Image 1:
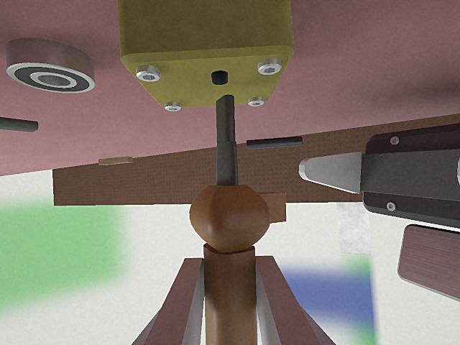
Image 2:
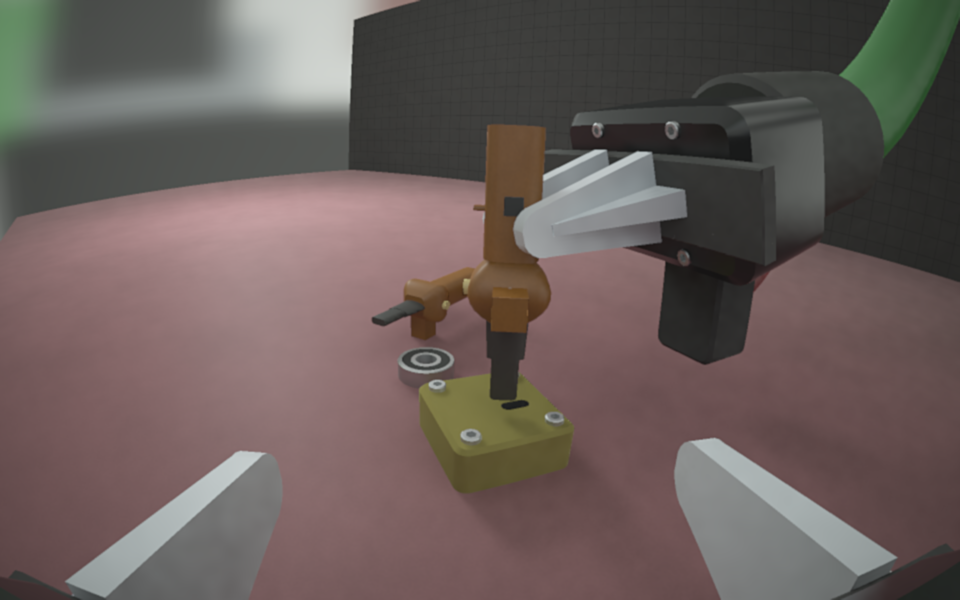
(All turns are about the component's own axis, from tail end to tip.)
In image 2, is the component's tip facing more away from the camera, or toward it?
Away
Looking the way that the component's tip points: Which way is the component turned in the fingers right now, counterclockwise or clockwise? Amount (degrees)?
26° clockwise
